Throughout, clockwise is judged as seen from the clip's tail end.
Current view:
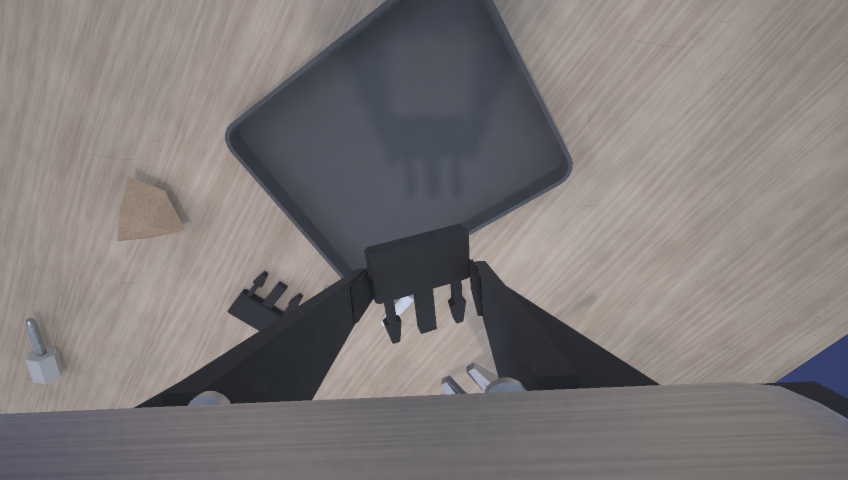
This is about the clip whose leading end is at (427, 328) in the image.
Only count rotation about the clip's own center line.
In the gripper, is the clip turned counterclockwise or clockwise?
Counterclockwise

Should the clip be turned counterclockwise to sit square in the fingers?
No
